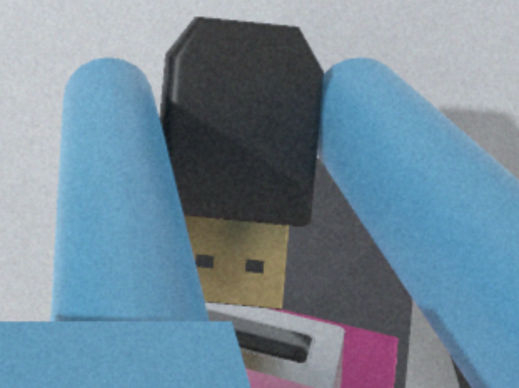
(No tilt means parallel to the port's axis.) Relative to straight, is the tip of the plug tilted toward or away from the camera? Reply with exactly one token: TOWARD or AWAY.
TOWARD
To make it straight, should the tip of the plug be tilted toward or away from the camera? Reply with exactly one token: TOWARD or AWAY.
AWAY
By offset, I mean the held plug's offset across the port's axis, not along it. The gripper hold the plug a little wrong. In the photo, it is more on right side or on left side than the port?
Left side
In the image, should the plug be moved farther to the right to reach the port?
Yes
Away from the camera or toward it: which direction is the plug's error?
Away from the camera.
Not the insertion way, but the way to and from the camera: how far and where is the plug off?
2 mm too far from the camera
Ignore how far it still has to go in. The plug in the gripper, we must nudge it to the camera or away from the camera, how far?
To the camera, 2 mm.
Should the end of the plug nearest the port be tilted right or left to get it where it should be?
right
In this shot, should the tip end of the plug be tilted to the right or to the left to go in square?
It should be tilted to the right.
